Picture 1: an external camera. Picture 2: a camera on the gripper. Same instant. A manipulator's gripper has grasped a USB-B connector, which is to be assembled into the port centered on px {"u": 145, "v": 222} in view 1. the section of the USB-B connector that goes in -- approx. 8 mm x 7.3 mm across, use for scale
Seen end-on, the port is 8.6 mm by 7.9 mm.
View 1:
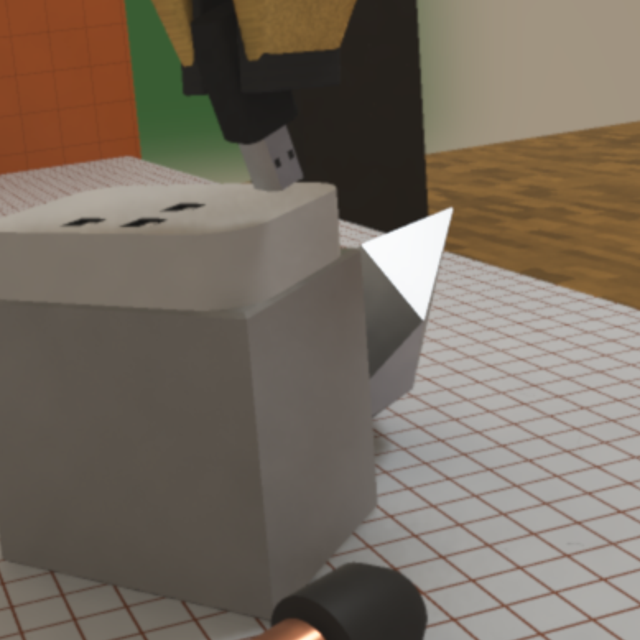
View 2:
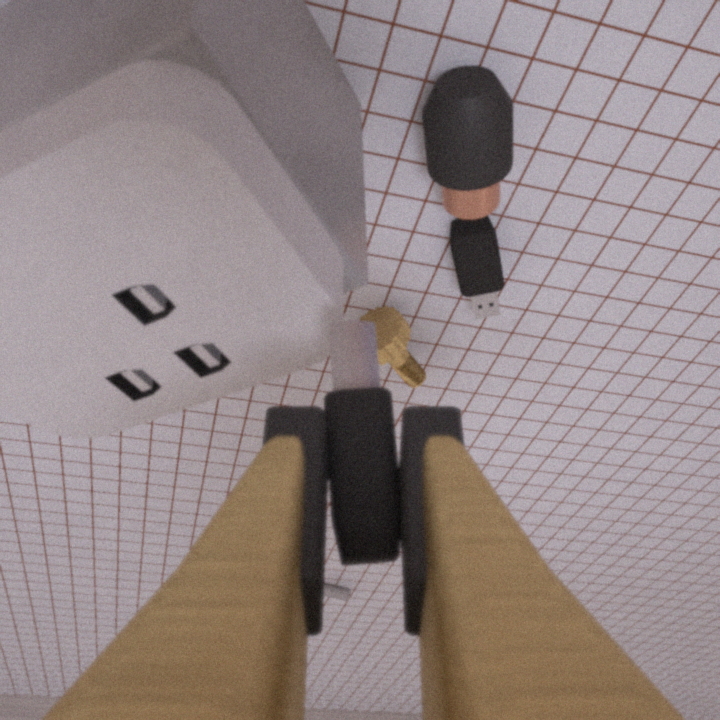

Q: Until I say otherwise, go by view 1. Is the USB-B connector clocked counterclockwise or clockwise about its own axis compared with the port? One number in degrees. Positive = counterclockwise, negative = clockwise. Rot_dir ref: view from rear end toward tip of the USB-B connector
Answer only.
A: -26

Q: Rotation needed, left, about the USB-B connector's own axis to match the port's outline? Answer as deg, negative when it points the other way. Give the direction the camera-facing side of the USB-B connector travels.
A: -26
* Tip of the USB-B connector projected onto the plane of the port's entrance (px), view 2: (351, 295)

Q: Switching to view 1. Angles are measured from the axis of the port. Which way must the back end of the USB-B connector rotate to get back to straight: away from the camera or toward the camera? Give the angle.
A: Away from the camera, 14°
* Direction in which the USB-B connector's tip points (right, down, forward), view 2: [-0.08, -0.93, 0.35]
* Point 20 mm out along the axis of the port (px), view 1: (135, 128)
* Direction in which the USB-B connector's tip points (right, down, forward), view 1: [0.36, 0.84, 0.40]
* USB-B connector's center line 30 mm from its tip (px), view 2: (366, 517)

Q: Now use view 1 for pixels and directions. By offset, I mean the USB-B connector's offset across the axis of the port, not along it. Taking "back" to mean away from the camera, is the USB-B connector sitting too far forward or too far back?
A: too far forward

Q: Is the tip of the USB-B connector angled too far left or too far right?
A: Too far right

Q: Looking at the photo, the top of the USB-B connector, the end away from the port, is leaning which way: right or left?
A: left
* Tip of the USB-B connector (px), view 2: (351, 329)
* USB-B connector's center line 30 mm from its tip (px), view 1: (232, 42)
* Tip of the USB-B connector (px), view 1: (281, 182)

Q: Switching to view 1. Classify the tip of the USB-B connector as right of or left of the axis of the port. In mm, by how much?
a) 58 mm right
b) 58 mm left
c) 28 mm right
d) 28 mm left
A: c

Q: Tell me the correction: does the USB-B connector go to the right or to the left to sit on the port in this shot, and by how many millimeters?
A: To the left, 28 millimeters
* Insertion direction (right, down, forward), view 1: [0.11, 0.97, 0.21]
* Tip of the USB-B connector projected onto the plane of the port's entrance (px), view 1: (284, 220)
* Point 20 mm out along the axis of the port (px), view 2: (191, 451)
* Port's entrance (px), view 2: (204, 359)
